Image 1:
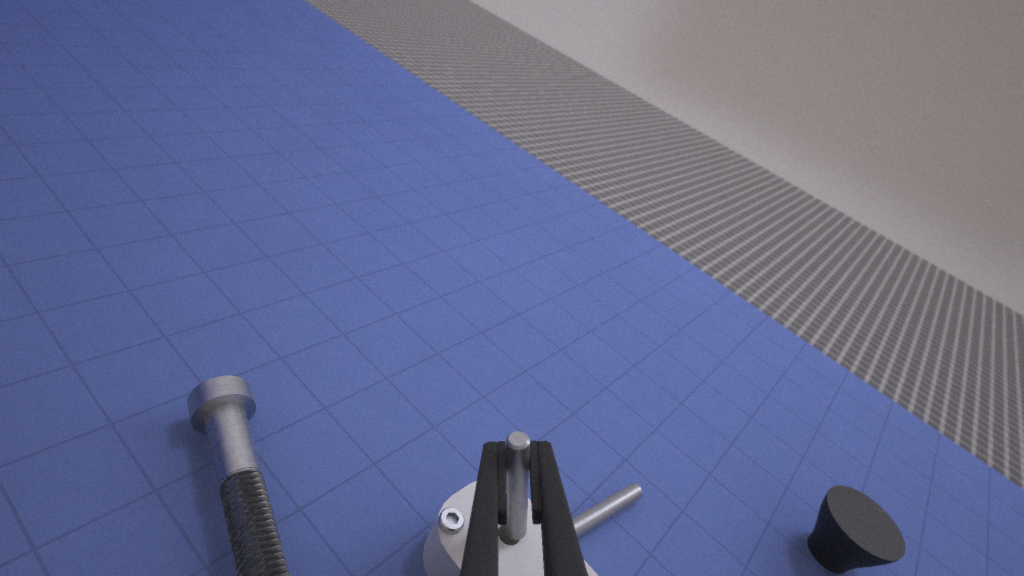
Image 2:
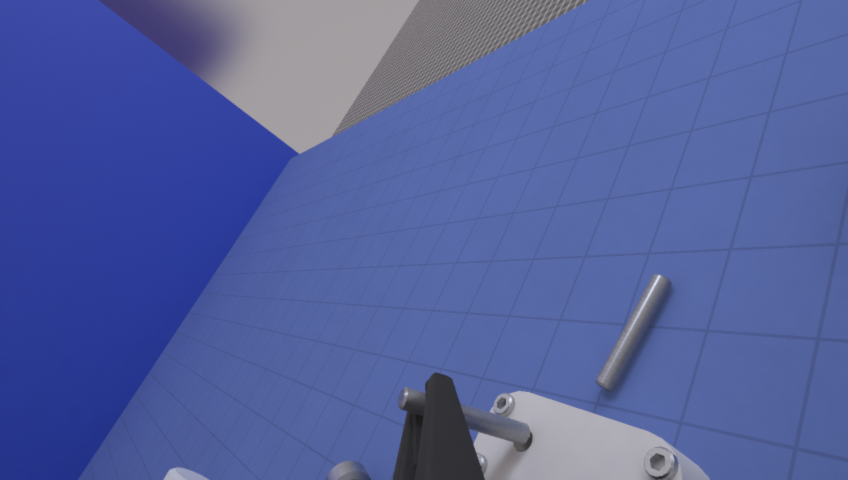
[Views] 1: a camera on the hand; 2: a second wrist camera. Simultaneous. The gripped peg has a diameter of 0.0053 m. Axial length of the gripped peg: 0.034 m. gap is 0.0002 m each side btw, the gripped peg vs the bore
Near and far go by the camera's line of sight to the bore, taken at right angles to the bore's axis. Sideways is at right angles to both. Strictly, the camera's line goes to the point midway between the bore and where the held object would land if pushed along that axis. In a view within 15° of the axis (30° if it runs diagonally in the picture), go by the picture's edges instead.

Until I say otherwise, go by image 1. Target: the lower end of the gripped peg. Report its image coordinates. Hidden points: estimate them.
(516, 531)

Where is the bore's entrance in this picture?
(509, 533)

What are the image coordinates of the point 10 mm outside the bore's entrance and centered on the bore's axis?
(522, 511)

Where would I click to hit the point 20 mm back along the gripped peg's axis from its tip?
(517, 479)

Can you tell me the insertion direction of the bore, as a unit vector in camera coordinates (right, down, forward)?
[-0.33, 0.77, 0.55]

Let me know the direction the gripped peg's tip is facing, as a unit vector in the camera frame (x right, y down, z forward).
[-0.01, 0.83, 0.56]

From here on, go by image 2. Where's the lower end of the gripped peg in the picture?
(525, 434)

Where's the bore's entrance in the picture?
(523, 440)

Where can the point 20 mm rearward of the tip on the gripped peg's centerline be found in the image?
(454, 413)

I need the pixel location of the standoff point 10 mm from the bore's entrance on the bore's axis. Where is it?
(496, 424)

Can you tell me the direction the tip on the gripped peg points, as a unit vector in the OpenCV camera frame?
[0.90, 0.34, 0.26]

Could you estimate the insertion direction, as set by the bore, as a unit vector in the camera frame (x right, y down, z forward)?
[0.71, 0.55, 0.43]

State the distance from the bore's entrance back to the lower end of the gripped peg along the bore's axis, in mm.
0.8

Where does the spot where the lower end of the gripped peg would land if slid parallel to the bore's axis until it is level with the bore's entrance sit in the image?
(527, 435)

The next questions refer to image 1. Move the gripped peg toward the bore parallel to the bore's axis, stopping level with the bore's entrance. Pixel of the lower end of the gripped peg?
(515, 533)

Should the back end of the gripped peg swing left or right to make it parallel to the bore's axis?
Right

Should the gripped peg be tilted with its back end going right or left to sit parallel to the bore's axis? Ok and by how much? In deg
17° right

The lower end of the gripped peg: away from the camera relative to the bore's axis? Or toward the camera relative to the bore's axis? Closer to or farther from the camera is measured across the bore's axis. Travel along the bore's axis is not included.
Away

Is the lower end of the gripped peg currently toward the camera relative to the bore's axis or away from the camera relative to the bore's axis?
Away

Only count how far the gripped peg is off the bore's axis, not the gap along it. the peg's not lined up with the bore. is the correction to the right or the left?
to the left

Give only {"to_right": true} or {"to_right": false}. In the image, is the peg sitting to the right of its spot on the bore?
{"to_right": true}
